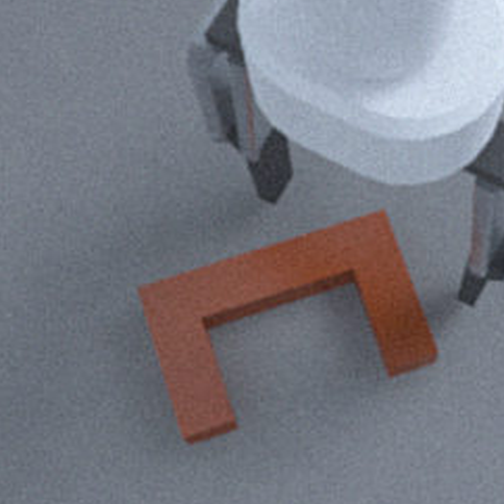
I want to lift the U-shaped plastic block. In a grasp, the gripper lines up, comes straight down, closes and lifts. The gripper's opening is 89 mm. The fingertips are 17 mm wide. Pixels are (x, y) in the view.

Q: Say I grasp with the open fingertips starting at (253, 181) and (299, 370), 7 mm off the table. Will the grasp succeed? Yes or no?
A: Yes
